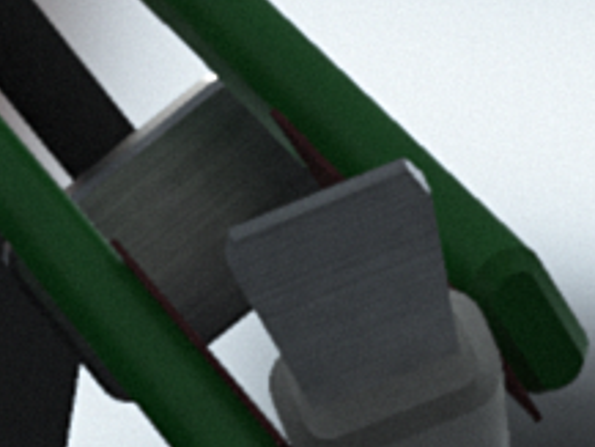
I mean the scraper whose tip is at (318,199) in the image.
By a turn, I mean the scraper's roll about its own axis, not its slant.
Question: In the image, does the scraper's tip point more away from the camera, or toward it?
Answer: toward
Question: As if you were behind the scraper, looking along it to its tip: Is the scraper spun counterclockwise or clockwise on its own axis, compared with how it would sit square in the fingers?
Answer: counterclockwise
